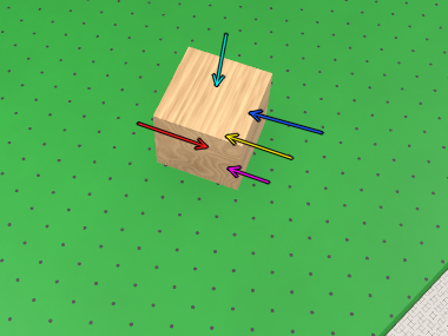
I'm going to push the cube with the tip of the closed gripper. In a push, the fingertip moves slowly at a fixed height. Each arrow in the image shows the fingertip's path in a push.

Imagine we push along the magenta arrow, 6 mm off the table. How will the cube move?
It slides, and turns clockwise by about 25° (seen from above).
